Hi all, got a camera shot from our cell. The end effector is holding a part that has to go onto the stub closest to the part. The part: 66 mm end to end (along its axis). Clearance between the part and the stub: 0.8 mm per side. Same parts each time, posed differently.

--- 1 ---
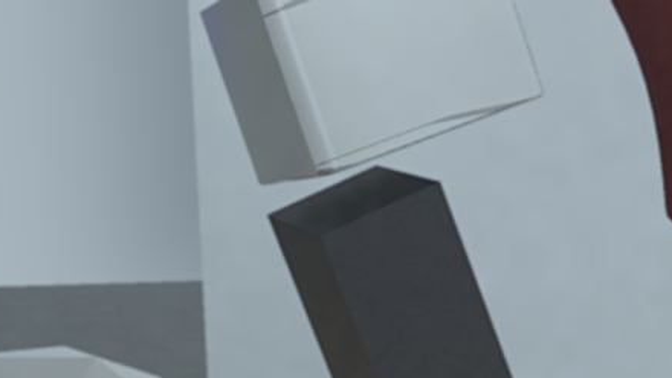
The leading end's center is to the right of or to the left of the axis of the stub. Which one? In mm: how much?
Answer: right, 6.1 mm
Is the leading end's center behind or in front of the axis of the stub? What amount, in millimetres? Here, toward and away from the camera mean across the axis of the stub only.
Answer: in front, 1.1 mm
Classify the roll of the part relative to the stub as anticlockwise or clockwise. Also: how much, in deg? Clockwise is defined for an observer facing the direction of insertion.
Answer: 0°

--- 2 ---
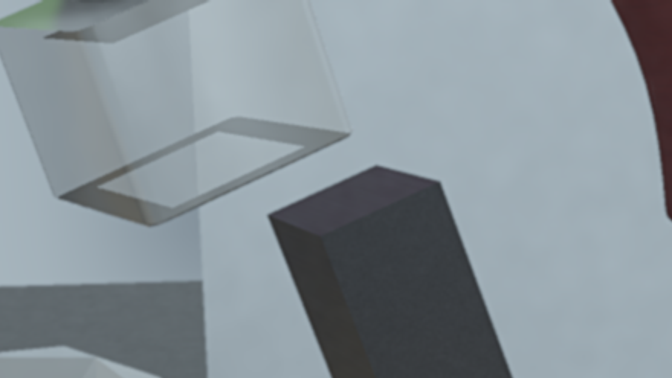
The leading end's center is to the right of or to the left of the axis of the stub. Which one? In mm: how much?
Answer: left, 13.4 mm
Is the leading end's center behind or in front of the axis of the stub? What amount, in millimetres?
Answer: in front, 3.5 mm
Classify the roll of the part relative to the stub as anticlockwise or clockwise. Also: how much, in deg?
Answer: anticlockwise, 8°

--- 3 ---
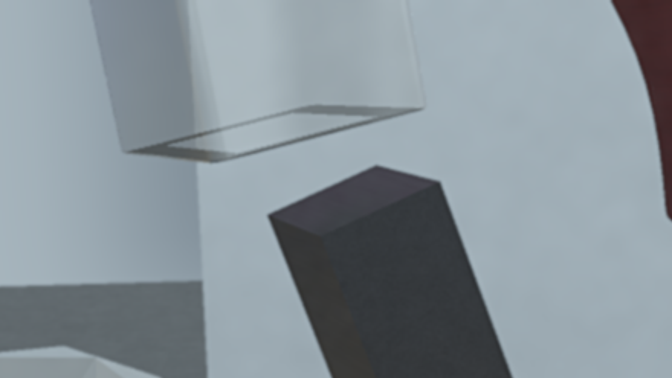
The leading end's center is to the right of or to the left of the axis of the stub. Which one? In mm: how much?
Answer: left, 5.4 mm
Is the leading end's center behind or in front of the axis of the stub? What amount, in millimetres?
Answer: in front, 1.7 mm
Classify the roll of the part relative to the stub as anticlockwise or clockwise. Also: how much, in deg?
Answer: anticlockwise, 7°
